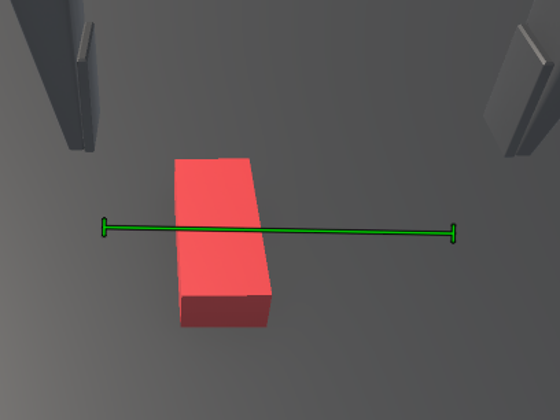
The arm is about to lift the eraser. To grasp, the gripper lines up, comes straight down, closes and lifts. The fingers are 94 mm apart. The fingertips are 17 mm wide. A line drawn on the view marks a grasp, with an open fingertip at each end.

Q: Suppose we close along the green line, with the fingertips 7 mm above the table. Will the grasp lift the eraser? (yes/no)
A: yes
